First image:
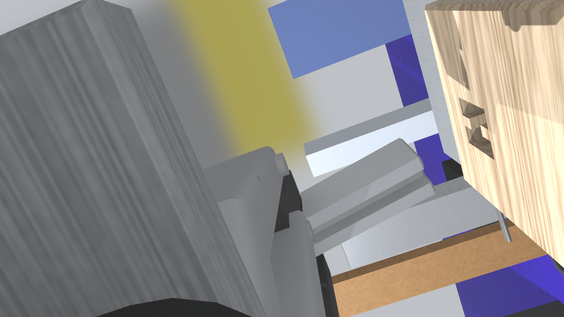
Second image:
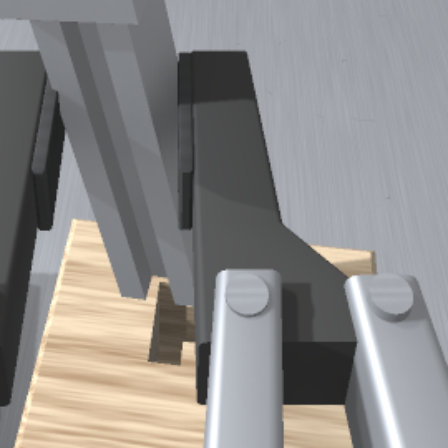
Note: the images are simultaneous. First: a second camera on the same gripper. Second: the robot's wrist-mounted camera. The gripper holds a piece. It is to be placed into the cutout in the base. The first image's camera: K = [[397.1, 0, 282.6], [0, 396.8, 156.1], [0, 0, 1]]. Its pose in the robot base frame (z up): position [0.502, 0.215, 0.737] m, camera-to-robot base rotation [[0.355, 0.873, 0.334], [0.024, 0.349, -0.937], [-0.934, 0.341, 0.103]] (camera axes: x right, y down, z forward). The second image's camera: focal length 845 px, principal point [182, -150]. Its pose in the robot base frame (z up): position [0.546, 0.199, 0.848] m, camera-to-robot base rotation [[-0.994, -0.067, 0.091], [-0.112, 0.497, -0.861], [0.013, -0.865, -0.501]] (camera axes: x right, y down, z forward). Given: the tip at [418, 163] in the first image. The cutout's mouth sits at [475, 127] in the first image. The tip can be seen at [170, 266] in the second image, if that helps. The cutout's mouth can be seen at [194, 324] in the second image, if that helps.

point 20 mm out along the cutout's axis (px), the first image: [407, 151]
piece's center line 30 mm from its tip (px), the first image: [327, 213]
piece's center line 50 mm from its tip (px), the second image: [112, 54]
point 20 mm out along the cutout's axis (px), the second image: [196, 256]
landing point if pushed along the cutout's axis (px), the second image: [170, 327]
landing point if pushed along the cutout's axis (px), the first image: [480, 142]

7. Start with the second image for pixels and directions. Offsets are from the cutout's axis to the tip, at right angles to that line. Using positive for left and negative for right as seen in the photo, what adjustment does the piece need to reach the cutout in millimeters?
-4 mm

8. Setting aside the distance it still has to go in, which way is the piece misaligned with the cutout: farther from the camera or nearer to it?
Nearer

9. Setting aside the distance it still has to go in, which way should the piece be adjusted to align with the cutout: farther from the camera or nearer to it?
Farther

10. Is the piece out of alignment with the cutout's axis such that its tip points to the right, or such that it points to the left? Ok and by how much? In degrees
right, 10°

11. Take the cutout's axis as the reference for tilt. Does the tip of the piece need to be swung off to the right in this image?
No.

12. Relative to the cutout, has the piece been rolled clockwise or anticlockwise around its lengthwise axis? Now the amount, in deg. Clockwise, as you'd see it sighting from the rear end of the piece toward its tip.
clockwise, 7°

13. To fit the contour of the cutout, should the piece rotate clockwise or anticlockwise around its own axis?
anticlockwise

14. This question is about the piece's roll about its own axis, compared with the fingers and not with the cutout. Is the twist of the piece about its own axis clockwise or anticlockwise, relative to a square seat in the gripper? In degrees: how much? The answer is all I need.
clockwise, 14°

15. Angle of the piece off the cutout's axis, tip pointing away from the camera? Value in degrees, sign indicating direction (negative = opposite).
+1

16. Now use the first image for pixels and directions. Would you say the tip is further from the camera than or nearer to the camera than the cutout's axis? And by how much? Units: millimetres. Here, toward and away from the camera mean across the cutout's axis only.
further, 1 mm

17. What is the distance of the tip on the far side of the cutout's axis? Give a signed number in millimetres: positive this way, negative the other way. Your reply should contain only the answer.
+1

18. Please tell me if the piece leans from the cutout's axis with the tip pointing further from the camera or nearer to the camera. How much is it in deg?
nearer, 3°

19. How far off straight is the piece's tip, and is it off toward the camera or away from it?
3°, toward the camera
